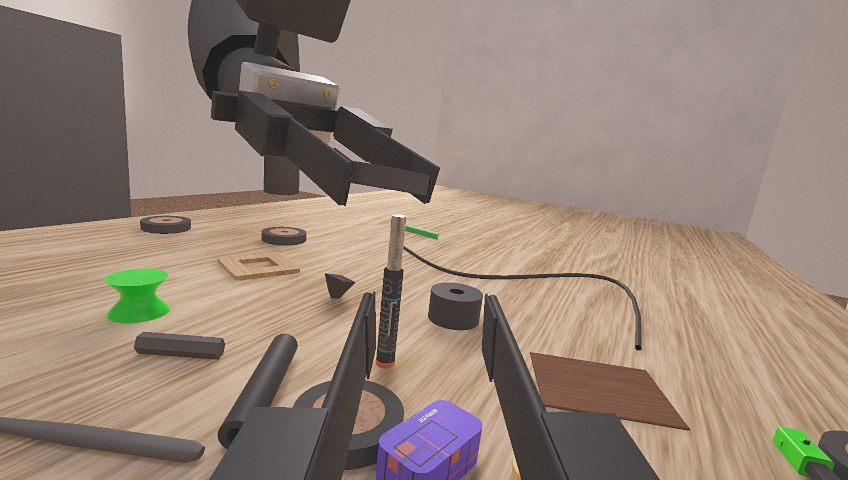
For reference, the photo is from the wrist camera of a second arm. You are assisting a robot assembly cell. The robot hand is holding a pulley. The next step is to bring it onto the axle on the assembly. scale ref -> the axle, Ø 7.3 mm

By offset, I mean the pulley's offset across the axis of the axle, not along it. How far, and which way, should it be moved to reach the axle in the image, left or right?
10.7 mm right
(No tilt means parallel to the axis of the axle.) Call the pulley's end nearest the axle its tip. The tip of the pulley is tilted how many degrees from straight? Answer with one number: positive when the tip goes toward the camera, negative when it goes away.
+6.7°
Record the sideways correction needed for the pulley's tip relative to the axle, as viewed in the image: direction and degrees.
Right, 4.1°
